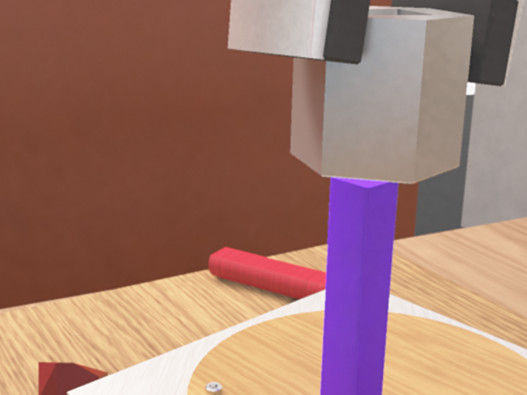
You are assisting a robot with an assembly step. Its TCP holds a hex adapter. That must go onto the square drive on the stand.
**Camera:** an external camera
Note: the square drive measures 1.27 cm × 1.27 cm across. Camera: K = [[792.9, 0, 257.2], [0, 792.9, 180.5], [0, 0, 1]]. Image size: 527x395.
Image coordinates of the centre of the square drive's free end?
(364, 177)
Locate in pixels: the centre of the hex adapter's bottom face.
(372, 160)
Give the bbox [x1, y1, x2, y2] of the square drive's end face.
[329, 168, 399, 188]
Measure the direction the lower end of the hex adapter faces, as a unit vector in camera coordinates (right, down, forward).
[-0.02, 0.96, 0.28]
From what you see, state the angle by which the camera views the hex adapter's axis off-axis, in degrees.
75
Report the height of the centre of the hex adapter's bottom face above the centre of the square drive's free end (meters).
0.019
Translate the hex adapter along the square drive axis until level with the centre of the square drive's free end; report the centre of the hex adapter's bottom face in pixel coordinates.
(366, 257)
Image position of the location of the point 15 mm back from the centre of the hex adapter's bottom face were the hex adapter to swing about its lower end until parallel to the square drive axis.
(378, 79)
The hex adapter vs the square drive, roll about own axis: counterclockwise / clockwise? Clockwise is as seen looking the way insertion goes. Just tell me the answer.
Clockwise
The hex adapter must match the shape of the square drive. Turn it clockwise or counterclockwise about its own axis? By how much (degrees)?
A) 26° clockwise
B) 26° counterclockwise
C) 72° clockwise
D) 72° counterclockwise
B
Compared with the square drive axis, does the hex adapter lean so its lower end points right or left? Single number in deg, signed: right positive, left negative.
0
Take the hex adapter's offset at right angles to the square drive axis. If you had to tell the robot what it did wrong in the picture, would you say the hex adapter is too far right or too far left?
I'd say it's too far right.
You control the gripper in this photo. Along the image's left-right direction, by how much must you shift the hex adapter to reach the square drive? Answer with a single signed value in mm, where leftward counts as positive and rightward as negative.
+2 mm
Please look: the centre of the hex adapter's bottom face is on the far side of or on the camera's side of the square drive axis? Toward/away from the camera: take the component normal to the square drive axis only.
Camera's side
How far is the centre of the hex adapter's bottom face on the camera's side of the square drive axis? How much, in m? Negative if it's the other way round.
+0.055
